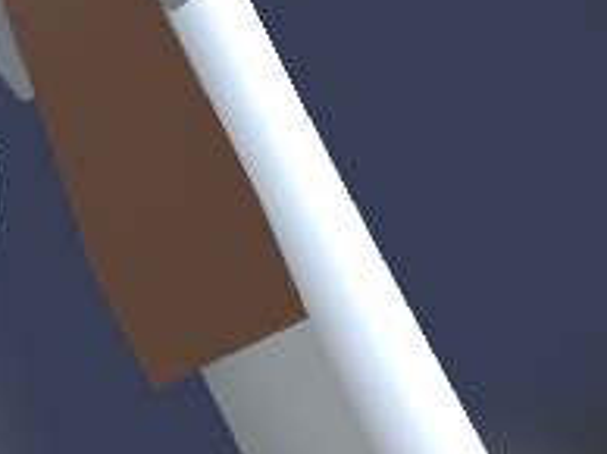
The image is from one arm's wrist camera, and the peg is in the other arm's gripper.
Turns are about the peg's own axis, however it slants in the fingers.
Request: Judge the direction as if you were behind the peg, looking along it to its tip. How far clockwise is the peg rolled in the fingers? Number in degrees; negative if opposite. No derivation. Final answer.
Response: -9
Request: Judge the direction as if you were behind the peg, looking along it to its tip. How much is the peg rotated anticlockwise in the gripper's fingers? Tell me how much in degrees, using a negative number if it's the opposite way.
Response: +9
